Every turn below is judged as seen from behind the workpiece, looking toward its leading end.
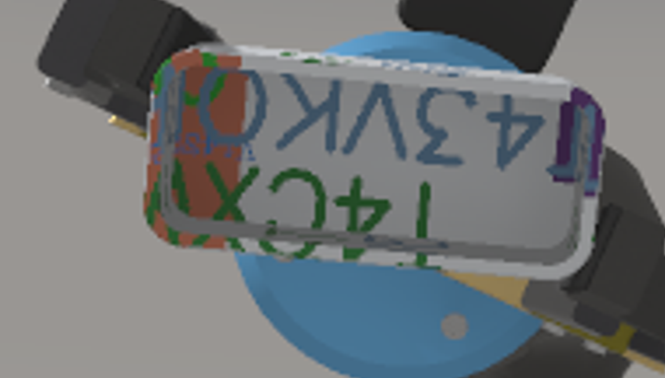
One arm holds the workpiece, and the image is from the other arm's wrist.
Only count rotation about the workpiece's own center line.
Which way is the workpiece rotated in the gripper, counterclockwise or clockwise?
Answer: clockwise
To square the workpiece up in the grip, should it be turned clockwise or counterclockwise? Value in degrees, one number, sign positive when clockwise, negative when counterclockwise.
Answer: -19
